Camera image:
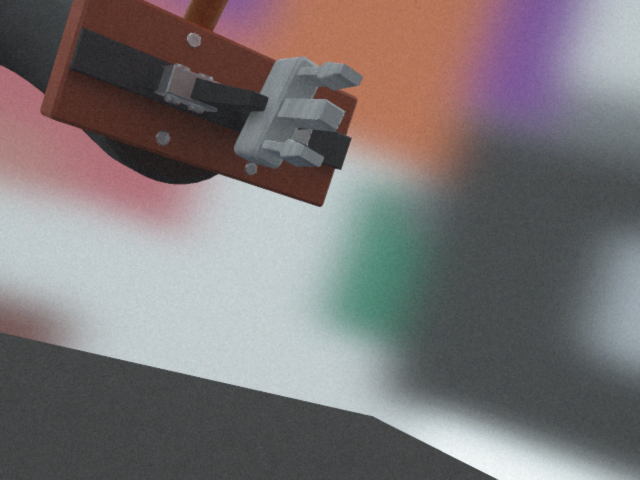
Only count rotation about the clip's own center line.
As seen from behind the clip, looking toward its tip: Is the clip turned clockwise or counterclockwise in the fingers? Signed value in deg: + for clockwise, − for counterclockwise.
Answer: -9
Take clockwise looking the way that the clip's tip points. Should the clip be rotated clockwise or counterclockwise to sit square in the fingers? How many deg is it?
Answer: Clockwise, 9 deg
